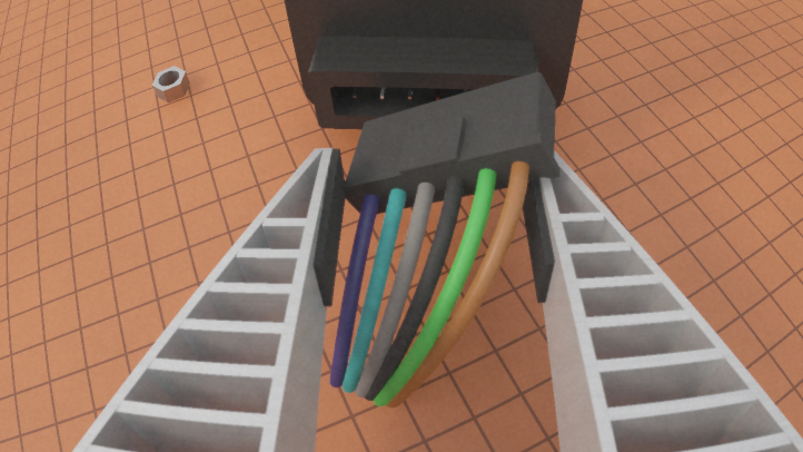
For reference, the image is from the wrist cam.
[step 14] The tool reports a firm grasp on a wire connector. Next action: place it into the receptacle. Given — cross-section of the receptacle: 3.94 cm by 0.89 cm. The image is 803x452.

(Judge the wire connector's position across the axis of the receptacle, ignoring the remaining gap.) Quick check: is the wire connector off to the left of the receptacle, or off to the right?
It's off to the right.

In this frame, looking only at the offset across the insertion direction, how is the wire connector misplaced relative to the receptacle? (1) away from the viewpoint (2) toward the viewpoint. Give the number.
2

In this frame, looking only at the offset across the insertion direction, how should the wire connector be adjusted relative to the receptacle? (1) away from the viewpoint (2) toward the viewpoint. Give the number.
1

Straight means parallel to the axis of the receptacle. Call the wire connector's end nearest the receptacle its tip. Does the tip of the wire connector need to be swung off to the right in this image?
No.

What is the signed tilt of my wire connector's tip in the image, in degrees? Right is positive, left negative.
6°

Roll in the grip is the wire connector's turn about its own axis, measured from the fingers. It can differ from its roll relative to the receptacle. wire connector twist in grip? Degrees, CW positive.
-29°

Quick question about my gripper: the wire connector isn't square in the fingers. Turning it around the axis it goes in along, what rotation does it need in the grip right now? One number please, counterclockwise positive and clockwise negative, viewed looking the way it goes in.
-29°

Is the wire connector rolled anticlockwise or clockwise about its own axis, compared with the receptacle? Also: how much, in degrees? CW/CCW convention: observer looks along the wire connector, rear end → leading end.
anticlockwise, 29°
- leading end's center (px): x=455, y=112
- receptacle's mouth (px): x=423, y=103
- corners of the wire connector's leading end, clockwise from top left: x=362, y=121, x=540, y=70, x=557, y=102, x=384, y=147
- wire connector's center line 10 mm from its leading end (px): x=448, y=150
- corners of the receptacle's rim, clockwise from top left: x=329, y=86, x=517, y=91, x=513, y=120, x=334, y=115
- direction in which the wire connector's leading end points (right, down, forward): [0.16, -0.76, 0.63]
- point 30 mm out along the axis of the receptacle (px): x=413, y=220
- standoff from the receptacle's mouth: 8.5 mm
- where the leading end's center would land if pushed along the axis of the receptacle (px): x=456, y=82
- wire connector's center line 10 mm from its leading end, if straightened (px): x=454, y=150
